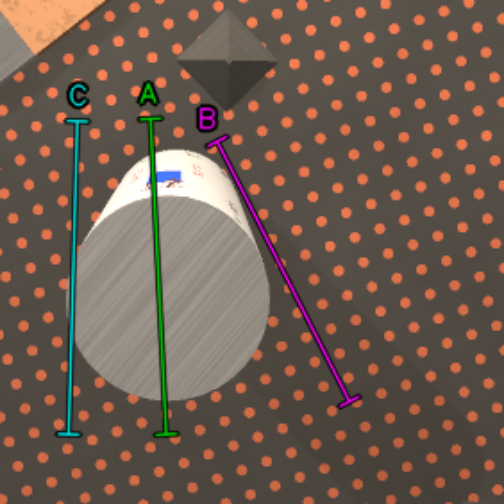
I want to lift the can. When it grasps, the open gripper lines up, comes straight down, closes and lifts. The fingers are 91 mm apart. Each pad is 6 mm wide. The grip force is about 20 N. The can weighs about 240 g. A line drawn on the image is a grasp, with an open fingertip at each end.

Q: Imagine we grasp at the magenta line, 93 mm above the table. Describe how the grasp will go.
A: A finger catches its edge, and pushes it aside.
